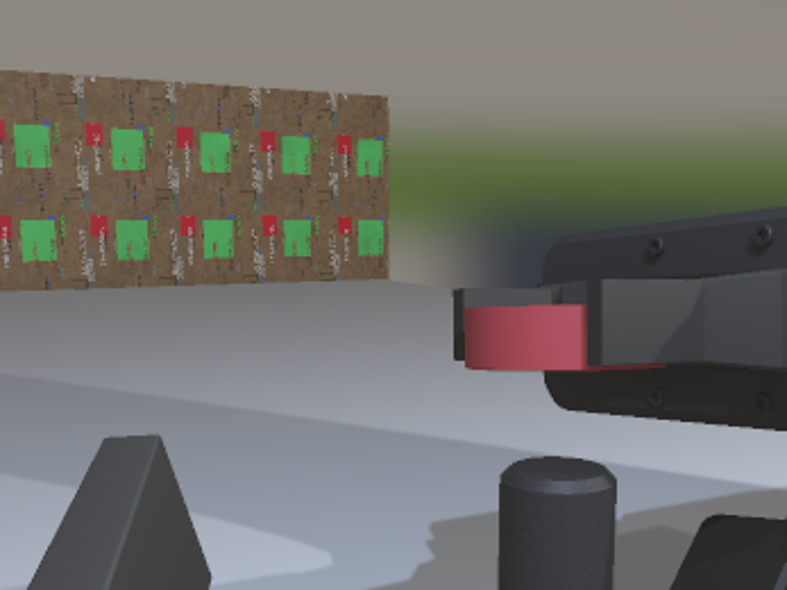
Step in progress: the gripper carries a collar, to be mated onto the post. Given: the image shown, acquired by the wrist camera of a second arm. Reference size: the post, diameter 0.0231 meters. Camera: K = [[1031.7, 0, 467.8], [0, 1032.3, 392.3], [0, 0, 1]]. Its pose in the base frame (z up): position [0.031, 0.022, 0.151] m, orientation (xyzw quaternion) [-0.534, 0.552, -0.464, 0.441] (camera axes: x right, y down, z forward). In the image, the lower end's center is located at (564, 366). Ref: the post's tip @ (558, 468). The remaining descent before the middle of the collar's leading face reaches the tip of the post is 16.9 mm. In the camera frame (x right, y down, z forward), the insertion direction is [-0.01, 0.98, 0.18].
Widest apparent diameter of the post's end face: 97 px
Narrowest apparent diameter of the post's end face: 24 px
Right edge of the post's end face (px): (607, 469)
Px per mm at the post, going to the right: 5.1
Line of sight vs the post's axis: 76 degrees
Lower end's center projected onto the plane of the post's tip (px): (562, 443)
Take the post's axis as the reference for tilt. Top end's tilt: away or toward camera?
away
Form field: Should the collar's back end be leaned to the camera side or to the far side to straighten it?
The back end should be leaned 6° to the camera side.
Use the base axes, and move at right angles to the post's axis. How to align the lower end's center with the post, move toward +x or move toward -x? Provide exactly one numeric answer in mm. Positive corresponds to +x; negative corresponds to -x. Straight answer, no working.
-21.6
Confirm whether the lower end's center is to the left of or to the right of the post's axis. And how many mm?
Right, 0.8 mm
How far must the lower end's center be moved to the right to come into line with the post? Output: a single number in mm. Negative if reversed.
-0.8
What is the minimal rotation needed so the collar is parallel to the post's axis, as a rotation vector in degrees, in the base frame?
[1, -7, 0]
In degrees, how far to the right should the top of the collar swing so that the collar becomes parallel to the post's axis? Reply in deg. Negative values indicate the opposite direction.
+2
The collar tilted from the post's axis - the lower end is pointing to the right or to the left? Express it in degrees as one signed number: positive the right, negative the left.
+2
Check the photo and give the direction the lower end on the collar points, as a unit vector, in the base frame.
[-0.12, -0.02, -0.99]
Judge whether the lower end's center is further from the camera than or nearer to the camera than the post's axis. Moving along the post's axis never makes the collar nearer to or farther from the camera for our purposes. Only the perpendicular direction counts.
Further
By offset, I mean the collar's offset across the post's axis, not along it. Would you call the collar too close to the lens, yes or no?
No
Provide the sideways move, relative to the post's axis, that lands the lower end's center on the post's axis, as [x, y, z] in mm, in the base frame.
[-21.6, 3.7, 0.0]
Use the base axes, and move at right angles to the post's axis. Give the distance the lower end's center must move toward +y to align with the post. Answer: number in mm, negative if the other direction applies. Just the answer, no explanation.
+3.7
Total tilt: 7 degrees
